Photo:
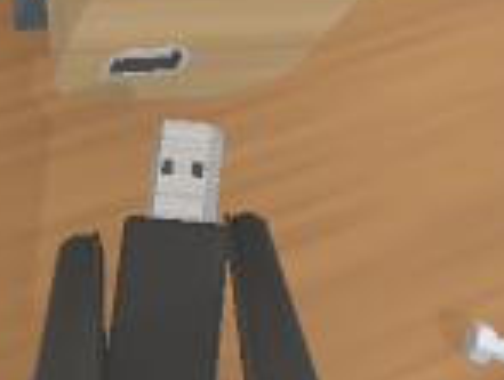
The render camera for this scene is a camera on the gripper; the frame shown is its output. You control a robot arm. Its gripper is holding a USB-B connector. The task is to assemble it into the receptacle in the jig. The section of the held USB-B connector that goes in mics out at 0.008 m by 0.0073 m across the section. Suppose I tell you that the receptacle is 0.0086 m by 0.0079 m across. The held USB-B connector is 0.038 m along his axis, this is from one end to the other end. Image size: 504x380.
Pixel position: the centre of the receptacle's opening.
(147, 61)
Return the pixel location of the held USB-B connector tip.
(189, 128)
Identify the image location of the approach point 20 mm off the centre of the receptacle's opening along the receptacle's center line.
(167, 227)
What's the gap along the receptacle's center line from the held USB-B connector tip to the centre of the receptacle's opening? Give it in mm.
8 mm
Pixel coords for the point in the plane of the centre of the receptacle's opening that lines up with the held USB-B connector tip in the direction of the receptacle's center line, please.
(180, 64)
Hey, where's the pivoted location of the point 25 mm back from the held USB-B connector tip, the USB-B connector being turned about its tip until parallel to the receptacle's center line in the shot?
(218, 347)
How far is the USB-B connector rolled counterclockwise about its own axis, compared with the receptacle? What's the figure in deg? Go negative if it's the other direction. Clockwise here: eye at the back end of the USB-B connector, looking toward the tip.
+16
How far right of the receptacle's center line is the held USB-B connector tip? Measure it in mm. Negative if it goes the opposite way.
+4
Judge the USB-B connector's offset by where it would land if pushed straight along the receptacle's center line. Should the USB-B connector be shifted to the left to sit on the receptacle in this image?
Yes
